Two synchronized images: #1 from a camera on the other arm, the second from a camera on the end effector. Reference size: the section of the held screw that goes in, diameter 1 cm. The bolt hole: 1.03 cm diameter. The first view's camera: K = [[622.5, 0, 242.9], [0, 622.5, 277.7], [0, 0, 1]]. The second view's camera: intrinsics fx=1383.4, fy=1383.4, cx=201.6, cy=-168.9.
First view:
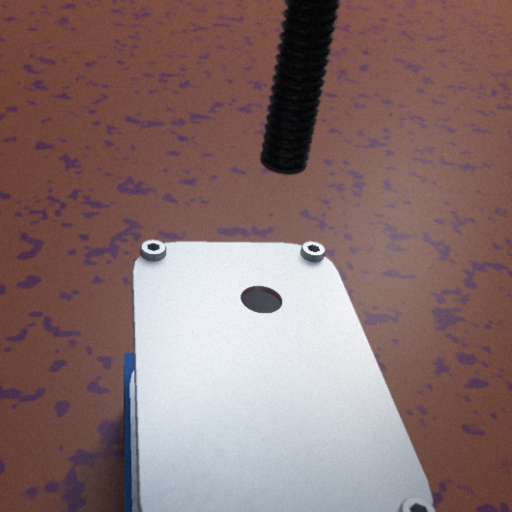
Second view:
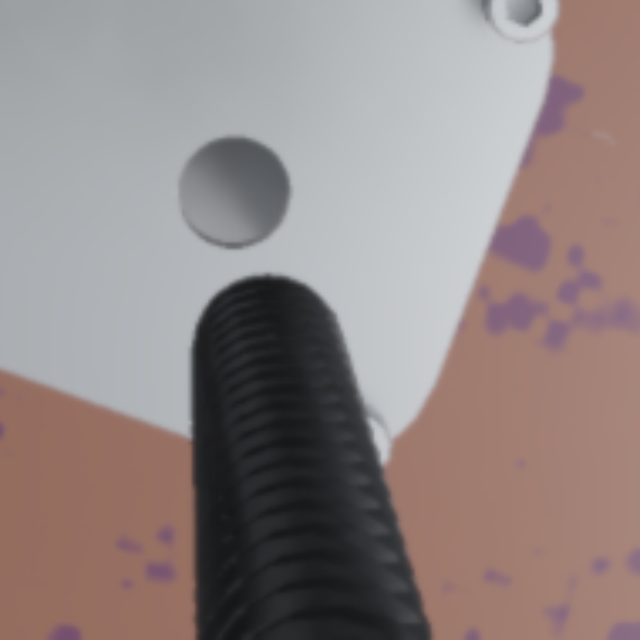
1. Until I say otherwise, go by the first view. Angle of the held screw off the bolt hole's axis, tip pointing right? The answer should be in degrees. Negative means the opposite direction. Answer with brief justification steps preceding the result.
Tip at (283, 163)
30 mm back along its center line: (311, 11)
If it were straight, that would be at (311, 11)
The difference has a component of 0.0 px left
At about 5.73 px/mm, that's 0.0 / 5.73 = 0.0 mm
Its rear end leans asin(0.0 / 30) = 0° that way
=> 0

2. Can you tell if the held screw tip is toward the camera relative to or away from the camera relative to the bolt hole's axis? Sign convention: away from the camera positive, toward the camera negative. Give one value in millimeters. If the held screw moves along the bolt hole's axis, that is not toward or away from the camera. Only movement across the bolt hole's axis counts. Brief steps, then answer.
The first view: tip at (283, 163), bolt hole at (261, 299)
The second view: tip at (266, 345), bolt hole at (234, 192)
Let g be the gap along the axis, d the offset away from the first view's camera, and s the offset to the right in the first view
s ≈ -0.8 mm
In the first view it looks 28.0 mm out along the axis: 0.77 g + 0.64 d = 28.0
In the second view it looks 0.7 mm across the axis (right is positive): 0.7 d - 0.71 s = 0.7
Solving: g = 36.2 mm, d = 0.2 mm
=> 0.2

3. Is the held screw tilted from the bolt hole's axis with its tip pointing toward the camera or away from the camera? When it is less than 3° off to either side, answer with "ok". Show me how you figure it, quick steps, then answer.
If it were straight, the held screw would be seen about 63° from end-on
It's seen about 63° from end-on
Its rear end leans 63 - 63 = 0°
=> ok

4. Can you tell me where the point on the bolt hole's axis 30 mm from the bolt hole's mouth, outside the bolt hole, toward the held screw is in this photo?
(281, 191)

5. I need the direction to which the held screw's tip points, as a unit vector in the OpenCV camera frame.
[-0.12, 0.78, 0.62]

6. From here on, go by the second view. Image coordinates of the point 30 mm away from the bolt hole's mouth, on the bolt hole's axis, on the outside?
(251, 317)

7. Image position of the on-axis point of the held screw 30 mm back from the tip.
(310, 625)

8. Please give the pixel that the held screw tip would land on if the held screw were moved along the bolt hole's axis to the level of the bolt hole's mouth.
(241, 186)

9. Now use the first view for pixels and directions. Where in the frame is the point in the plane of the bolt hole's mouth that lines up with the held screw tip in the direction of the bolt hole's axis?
(258, 298)

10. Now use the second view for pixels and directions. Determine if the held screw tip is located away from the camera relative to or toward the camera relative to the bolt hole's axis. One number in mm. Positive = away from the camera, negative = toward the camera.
-0.4
